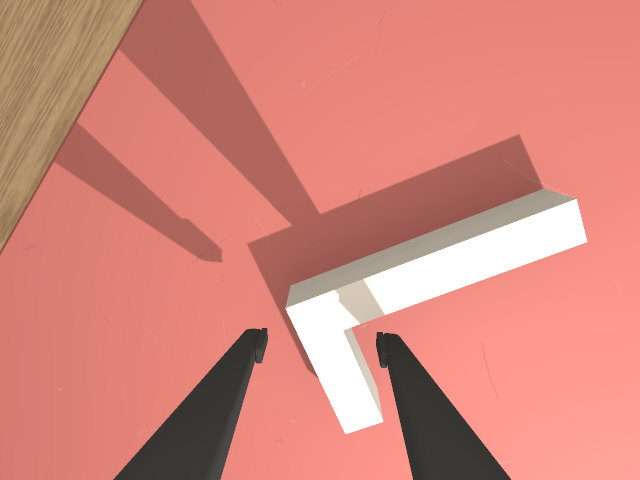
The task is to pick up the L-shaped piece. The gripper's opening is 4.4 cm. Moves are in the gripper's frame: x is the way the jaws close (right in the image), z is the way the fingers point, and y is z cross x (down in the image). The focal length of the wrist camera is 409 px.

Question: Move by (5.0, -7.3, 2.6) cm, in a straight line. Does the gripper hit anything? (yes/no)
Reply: yes
